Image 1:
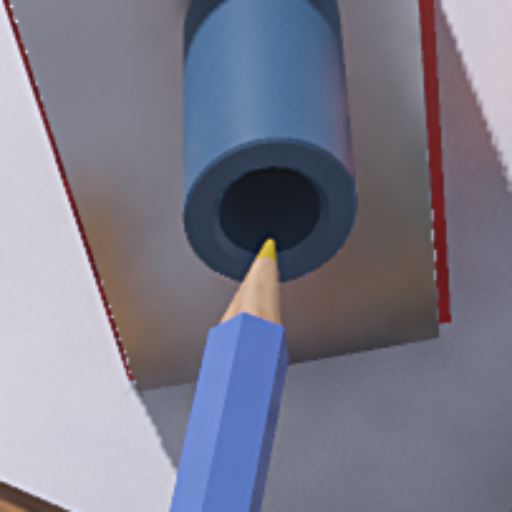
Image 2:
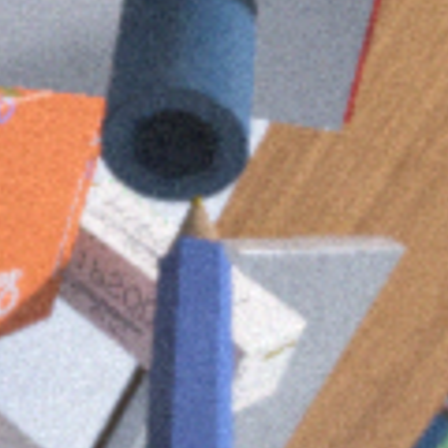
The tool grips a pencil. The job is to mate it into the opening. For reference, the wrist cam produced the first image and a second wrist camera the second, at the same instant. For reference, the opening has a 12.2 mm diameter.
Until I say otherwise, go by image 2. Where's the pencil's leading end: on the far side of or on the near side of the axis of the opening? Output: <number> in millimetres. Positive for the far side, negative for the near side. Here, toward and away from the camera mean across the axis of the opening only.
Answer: +0.5

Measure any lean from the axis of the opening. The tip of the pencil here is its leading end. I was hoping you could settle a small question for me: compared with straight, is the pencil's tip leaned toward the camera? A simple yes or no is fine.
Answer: No

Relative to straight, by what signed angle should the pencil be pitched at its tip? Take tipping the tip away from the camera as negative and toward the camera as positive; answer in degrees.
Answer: +9.9°

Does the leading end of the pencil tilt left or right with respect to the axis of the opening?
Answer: Left

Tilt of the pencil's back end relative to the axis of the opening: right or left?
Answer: Right

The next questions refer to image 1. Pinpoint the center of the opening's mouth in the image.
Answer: (269, 217)

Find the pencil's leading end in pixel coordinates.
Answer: (270, 243)

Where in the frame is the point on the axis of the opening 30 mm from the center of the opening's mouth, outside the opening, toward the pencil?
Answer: (278, 404)

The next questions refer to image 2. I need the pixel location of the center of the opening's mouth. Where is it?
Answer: (173, 149)

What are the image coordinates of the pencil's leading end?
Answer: (197, 198)

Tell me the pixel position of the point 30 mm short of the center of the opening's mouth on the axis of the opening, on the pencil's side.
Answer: (156, 305)

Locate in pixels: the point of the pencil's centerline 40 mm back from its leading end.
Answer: (191, 391)

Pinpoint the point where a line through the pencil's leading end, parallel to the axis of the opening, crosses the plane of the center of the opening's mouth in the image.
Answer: (201, 154)

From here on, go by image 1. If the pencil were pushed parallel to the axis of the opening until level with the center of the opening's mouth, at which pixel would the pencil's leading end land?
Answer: (267, 189)

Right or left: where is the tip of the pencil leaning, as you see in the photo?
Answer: right

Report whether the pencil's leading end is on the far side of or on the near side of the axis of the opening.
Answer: Near side
